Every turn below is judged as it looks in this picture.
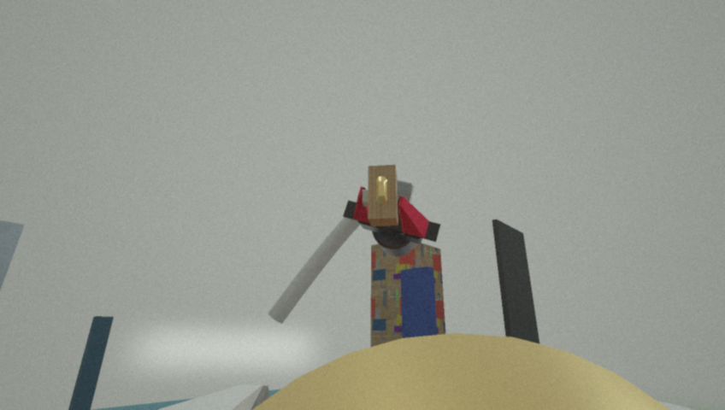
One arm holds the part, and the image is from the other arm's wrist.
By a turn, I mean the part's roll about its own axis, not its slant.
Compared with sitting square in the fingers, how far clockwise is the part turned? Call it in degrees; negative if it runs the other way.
-17
